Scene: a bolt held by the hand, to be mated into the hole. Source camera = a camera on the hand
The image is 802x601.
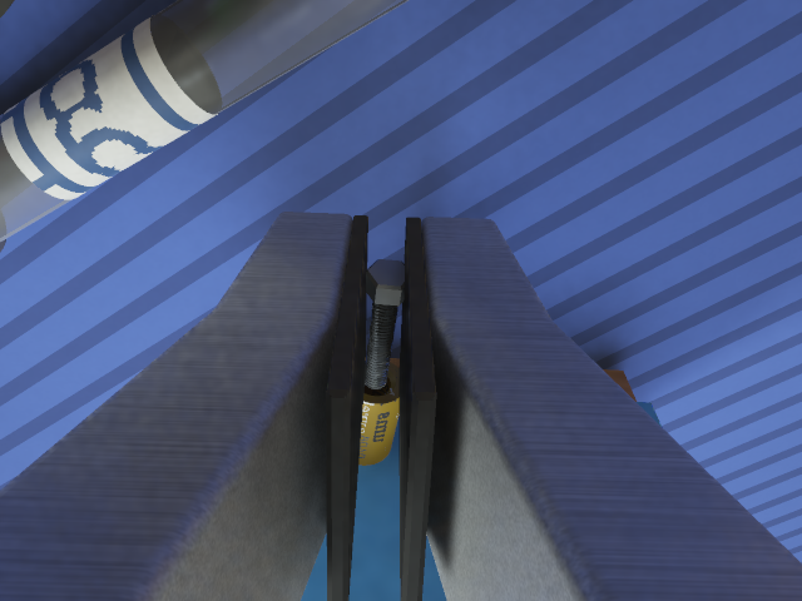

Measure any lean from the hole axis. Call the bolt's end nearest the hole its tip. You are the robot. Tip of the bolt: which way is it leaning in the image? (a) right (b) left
a

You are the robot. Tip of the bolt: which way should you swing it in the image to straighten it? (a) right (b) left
b

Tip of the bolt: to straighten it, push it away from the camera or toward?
Toward

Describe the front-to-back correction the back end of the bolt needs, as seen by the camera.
Leaning away from the camera
